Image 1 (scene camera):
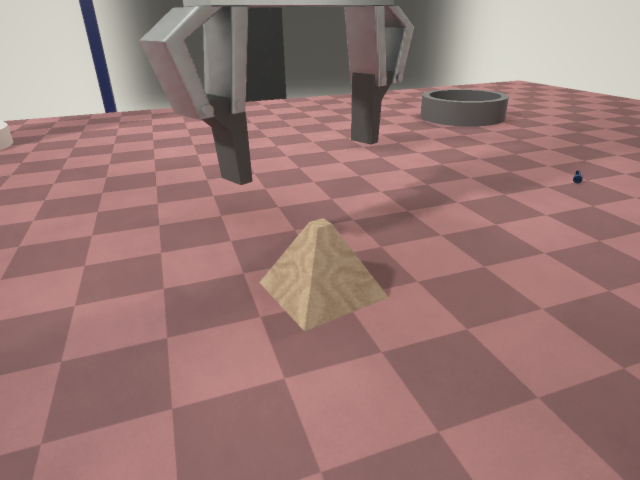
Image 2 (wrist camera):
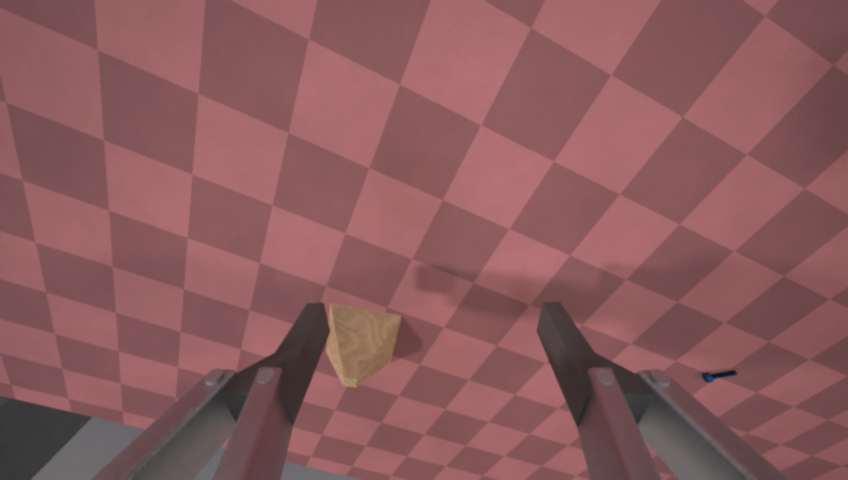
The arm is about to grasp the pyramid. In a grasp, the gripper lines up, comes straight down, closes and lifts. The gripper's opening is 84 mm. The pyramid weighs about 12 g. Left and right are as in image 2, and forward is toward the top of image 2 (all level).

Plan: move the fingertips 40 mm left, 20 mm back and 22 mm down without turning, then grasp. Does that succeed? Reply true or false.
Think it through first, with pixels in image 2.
Open fingertips: (266, 315) and (435, 314)
Their height above the table: 17 mm
Way in: clear.
Between the pads: nothing. They close 10 mm to the side of it.
Answer: false
